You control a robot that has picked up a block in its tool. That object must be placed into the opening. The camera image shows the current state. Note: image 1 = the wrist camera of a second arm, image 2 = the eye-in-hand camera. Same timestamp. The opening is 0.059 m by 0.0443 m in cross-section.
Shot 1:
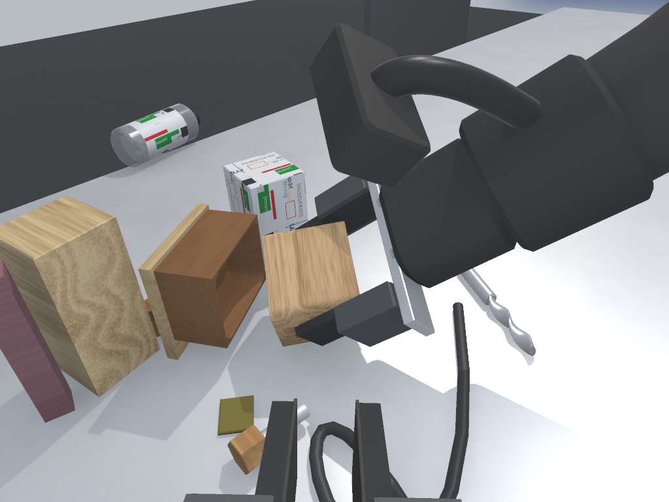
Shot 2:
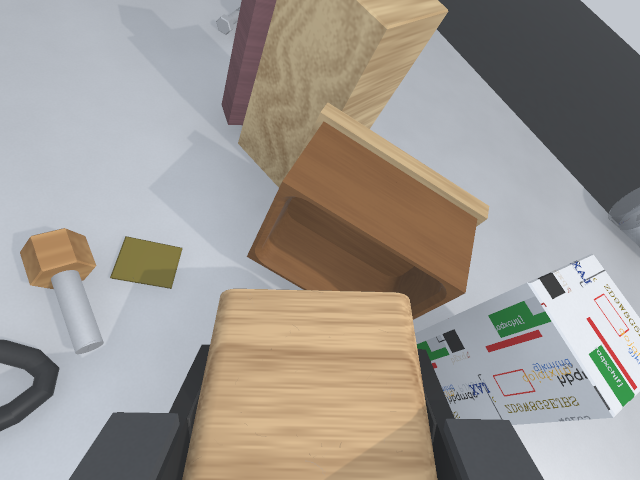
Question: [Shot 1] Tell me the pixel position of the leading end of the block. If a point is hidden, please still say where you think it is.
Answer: (273, 291)
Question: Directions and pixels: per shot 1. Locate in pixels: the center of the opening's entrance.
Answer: (242, 278)
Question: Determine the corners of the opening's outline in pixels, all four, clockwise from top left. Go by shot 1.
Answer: (255, 222), (263, 277), (228, 339), (215, 280)
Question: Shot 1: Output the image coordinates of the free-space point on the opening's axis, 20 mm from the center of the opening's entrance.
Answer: (274, 283)
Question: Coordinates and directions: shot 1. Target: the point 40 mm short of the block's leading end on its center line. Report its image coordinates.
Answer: (338, 279)
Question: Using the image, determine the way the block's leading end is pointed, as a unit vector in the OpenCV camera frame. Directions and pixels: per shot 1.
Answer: [-0.98, 0.18, -0.01]
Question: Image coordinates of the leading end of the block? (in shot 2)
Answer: (314, 321)
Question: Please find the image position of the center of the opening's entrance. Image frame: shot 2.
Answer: (341, 272)
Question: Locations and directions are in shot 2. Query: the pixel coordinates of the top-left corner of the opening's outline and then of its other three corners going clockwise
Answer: (289, 194), (448, 291), (379, 329), (256, 257)
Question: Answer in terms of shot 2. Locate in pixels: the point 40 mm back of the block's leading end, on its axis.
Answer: (311, 456)
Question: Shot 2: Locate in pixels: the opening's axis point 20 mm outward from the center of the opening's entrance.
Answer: (320, 319)
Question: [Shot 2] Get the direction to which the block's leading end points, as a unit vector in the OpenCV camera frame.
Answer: [0.01, -0.79, 0.61]
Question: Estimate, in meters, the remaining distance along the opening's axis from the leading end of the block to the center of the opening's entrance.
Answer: 0.019 m
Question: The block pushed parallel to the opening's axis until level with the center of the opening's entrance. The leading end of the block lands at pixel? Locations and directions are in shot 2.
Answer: (333, 278)
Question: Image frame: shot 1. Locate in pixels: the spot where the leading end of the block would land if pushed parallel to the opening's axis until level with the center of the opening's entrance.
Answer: (243, 287)
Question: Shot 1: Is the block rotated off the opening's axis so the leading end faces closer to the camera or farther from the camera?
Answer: closer
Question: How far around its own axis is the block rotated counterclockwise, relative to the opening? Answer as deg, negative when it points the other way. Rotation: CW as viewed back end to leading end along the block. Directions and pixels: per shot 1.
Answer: +22
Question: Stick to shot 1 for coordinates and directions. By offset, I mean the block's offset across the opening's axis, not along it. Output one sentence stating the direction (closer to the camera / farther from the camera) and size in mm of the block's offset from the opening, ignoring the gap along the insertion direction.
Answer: The block is 4 mm farther from the camera.
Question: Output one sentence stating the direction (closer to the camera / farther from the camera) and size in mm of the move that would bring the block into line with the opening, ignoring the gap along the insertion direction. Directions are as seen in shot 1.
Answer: Move it 4 mm closer to the camera.
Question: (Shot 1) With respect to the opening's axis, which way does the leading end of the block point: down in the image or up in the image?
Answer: down
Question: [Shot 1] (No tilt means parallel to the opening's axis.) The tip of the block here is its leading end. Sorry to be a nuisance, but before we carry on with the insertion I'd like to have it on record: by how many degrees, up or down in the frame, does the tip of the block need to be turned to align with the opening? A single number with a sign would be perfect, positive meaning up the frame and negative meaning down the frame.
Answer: +18°
